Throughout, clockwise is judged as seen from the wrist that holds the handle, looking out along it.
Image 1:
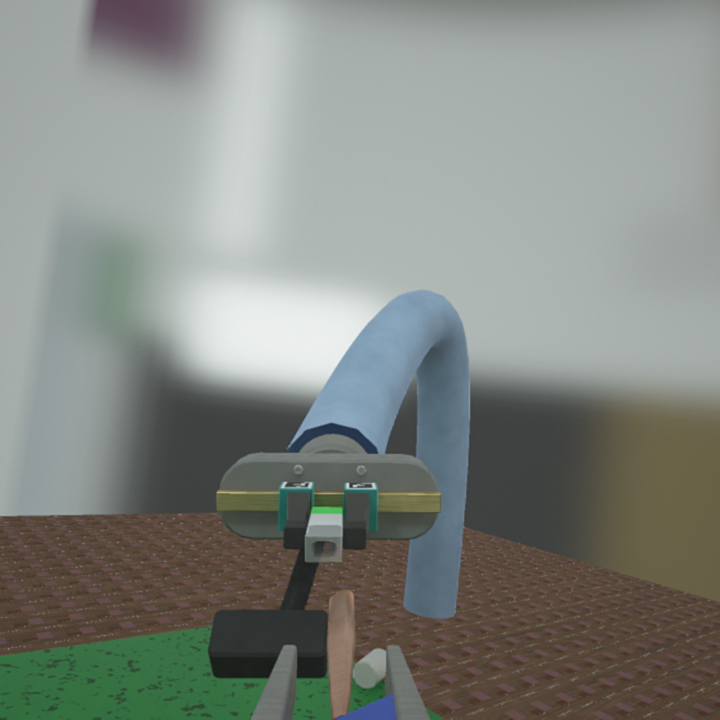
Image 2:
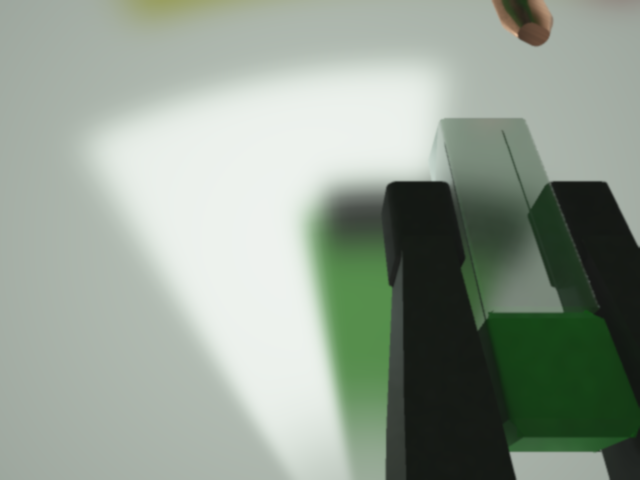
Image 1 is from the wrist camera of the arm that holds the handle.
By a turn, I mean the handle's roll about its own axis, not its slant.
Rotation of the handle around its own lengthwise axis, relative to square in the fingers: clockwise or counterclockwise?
Counterclockwise

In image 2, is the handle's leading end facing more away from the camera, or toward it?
Toward

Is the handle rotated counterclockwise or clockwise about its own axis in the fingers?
Counterclockwise
